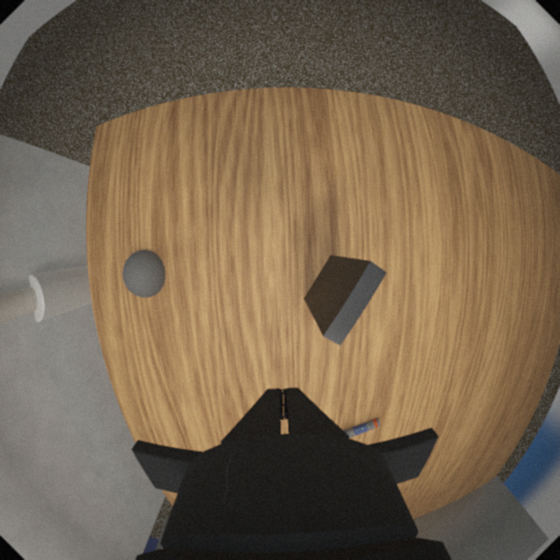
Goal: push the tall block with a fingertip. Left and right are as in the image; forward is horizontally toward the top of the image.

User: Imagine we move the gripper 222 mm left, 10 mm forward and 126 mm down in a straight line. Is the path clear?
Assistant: Yes.
